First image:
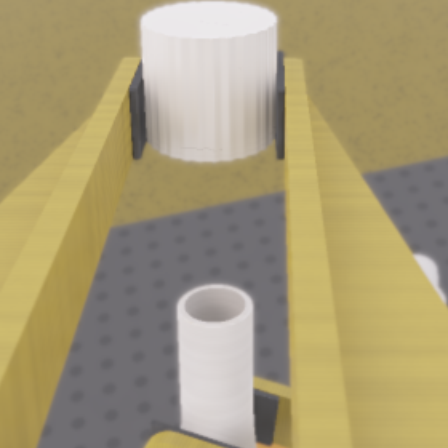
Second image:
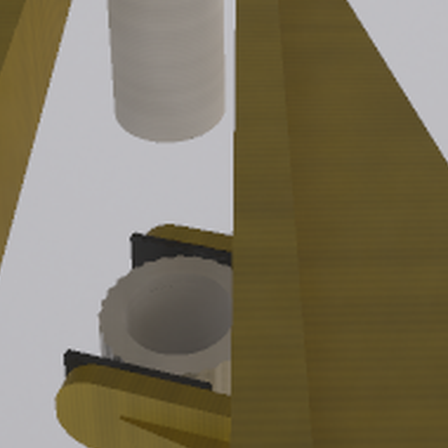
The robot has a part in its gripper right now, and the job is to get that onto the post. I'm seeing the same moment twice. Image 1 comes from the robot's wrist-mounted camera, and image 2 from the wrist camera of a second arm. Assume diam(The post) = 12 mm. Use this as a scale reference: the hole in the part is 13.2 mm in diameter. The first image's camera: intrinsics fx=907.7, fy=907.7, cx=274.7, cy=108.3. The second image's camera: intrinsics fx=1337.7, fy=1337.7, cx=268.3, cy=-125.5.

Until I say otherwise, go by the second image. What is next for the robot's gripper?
It's lined up and straight, so guide it straight on.
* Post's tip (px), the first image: (215, 304)
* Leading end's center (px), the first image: (211, 134)
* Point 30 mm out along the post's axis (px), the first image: (211, 131)
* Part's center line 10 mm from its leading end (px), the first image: (210, 70)
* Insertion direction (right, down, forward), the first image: [-0.01, 0.93, 0.37]
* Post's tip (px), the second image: (170, 109)
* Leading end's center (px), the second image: (179, 312)
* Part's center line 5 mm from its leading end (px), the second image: (180, 343)
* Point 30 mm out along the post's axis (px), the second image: (179, 315)
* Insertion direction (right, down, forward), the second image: [0.00, -0.89, -0.45]
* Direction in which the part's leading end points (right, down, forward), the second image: [0.00, -0.89, -0.45]
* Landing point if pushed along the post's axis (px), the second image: (170, 109)
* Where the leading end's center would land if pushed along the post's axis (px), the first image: (215, 304)
